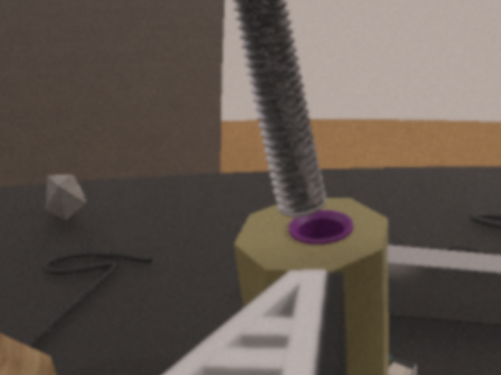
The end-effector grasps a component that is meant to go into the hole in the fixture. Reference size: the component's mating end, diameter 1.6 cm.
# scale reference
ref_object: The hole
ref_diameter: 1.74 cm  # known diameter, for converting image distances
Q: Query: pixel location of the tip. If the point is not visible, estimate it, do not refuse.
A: (302, 206)
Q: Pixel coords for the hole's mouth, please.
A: (320, 224)
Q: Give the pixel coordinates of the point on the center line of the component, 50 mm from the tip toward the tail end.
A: (270, 53)
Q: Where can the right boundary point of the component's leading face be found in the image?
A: (325, 202)
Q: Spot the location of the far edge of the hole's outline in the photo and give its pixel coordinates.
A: (319, 213)
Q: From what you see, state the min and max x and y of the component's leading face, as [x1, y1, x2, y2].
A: [280, 196, 325, 217]
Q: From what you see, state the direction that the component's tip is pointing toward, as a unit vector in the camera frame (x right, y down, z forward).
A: [0.14, 0.85, 0.51]
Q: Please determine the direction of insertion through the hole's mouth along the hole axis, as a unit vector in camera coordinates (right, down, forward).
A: [0.01, 0.85, 0.53]
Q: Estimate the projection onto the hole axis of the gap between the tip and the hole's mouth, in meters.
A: 0.0213 m
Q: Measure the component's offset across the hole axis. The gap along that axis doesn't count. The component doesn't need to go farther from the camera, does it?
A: Yes, it does.
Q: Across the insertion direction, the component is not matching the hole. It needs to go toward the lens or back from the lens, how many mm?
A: Back from the lens, 25.9 mm.
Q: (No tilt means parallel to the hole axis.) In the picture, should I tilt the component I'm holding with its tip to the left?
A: Yes
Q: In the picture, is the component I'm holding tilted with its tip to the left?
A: No
